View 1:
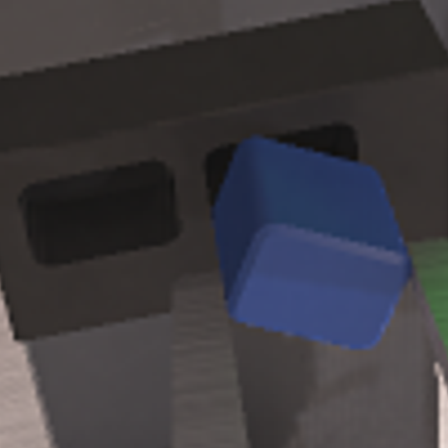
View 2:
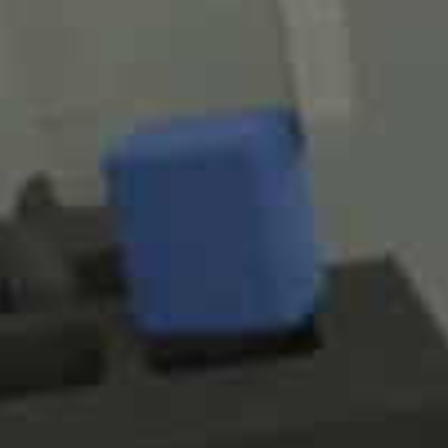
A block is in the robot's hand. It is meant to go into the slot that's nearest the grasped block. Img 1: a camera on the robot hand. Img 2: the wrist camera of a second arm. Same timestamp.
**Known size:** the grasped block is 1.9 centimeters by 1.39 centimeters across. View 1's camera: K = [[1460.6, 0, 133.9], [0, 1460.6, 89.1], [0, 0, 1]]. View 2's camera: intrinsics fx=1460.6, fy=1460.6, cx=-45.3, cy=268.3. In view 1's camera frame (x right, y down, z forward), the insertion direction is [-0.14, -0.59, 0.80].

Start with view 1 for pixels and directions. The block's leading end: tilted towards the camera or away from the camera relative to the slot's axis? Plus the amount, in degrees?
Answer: Away, 11°
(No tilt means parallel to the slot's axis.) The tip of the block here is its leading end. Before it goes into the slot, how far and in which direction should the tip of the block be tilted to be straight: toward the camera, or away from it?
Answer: 11° toward the camera
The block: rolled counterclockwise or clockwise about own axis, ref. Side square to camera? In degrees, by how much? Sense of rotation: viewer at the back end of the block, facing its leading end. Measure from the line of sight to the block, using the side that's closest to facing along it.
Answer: Clockwise, 33°
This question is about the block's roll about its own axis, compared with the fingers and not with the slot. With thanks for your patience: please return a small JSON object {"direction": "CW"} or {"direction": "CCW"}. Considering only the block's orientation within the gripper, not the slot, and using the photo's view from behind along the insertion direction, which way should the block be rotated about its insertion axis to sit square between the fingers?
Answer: {"direction": "CCW"}
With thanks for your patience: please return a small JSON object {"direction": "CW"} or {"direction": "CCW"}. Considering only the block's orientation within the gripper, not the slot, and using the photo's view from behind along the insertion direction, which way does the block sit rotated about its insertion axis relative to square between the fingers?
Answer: {"direction": "CW"}
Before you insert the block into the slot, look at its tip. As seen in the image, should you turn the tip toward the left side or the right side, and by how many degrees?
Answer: The left side, 3 degrees
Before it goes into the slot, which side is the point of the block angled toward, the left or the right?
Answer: It's angled toward the right.
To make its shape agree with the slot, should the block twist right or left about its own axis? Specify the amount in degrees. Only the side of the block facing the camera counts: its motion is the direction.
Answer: Left, 26°
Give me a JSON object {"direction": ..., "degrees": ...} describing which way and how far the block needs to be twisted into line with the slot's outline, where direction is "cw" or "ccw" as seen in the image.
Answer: {"direction": "ccw", "degrees": 26}
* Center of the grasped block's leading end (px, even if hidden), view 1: (294, 194)
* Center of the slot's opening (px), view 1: (283, 178)
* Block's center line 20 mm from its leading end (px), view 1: (318, 284)
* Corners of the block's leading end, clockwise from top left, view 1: (246, 137), (374, 170), (340, 248), (215, 216)
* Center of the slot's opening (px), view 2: (226, 332)
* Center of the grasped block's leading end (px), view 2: (232, 312)
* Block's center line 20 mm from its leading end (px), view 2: (197, 142)
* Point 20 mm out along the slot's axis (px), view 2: (211, 172)
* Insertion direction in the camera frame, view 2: [0.16, 0.88, 0.44]
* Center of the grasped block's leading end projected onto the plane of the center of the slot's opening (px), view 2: (234, 333)
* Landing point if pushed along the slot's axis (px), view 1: (289, 180)
